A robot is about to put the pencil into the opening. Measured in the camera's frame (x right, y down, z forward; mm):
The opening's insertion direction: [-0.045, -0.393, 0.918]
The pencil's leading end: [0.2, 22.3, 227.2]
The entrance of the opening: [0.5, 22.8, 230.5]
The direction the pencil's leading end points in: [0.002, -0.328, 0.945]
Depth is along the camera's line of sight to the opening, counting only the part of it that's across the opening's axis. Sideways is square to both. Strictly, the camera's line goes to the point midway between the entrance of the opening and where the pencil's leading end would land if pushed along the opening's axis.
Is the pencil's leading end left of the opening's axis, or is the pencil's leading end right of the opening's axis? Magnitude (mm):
left, 0.2 mm

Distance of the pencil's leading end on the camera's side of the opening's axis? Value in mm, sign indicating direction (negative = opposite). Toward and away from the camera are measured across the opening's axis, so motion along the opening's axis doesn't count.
+1.9

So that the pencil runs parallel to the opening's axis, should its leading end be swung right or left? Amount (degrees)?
left, 2.3°

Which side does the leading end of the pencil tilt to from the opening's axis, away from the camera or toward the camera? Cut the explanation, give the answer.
away
